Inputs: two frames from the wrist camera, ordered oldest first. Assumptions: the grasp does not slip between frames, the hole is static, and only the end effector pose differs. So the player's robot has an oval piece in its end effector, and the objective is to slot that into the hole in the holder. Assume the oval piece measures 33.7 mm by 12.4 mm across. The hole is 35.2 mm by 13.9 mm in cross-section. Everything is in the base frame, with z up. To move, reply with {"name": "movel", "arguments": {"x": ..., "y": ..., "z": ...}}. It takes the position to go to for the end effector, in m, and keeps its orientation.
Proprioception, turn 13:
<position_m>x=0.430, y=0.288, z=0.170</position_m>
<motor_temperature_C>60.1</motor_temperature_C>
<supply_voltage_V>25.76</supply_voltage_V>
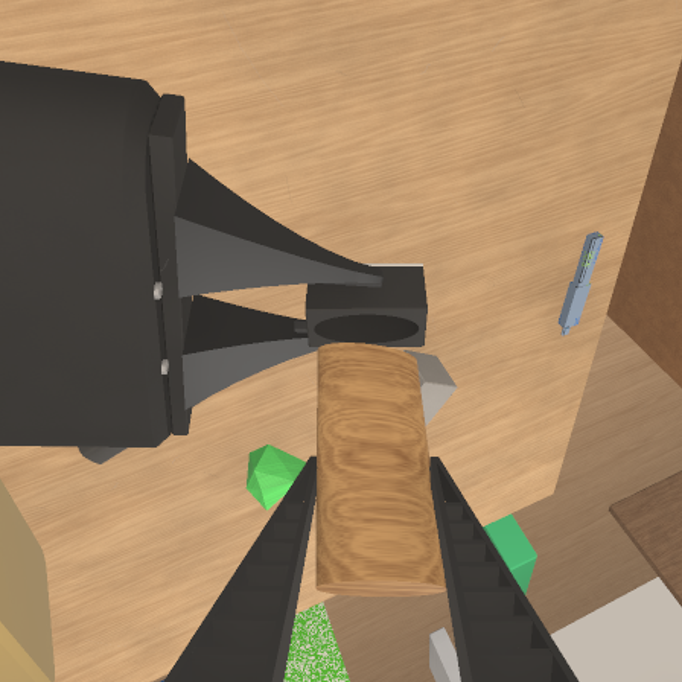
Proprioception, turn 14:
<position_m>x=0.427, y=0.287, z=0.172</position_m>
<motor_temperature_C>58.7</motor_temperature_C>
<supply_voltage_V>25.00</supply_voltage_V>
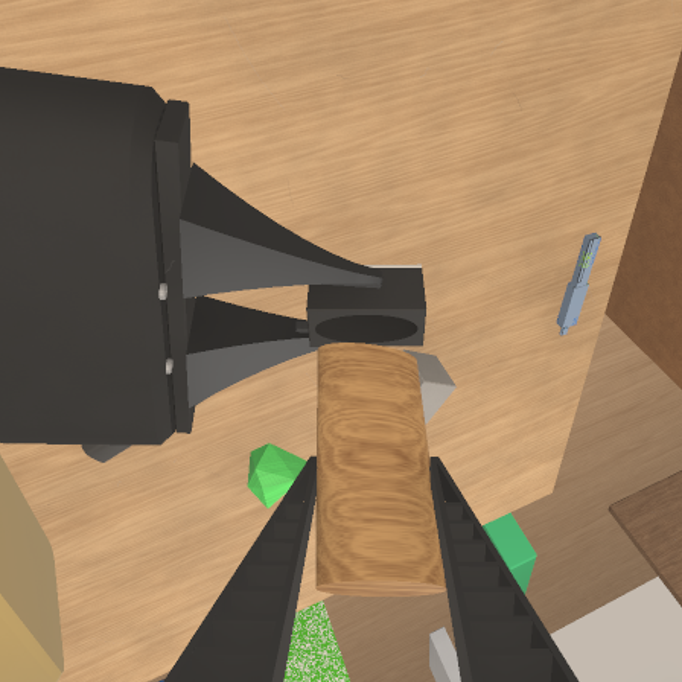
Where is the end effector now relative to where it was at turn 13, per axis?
x=-0.003, y=-0.001, z=0.002
